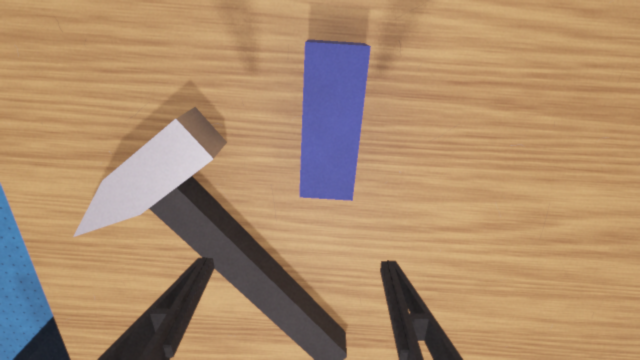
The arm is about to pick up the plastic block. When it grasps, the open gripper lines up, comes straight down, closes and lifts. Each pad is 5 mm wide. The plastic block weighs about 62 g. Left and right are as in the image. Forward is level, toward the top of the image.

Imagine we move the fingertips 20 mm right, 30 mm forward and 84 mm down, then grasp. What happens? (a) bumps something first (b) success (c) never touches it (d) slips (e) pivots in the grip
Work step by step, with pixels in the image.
Open fingertips: (290, 120) and (399, 121)
Their height above the table: 13 mm
Way in: clear.
The fingers overlap it by 15 mm from their tips.
Width at the pads: 30 mm
Once gripped, the pads press on it head-on.
Weight: about 62 g
Center of mass: (331, 122), 0 mm horizontally from the middle of where it's gripped
The pads can hold that.
Answer: b

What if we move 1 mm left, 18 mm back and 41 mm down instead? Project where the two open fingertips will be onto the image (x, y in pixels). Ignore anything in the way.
(242, 237) and (362, 239)

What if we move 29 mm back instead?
(224, 319) and (374, 322)

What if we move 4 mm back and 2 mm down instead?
(217, 267) and (378, 270)

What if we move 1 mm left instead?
(211, 262) and (377, 265)
